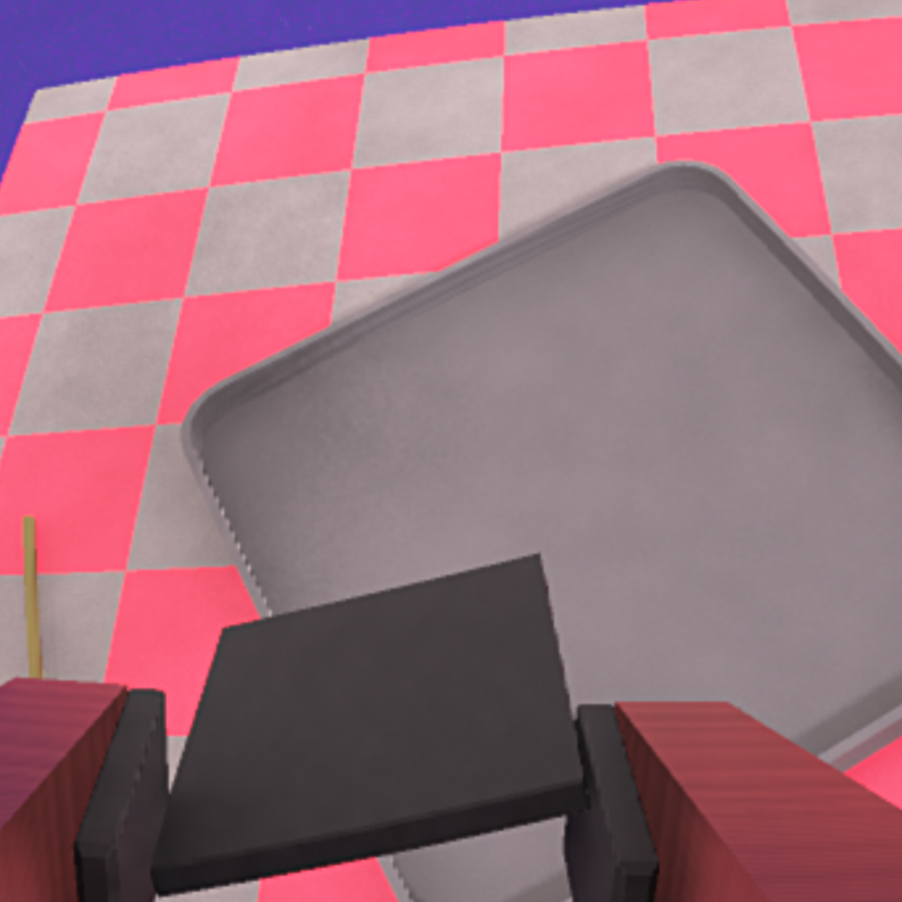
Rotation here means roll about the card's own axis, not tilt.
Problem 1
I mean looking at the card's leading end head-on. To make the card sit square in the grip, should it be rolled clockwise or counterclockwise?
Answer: counterclockwise
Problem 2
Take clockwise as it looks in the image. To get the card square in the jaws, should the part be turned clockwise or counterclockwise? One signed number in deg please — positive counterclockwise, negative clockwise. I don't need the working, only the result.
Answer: -17
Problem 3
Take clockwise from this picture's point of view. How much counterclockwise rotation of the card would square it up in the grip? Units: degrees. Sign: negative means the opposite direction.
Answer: -17
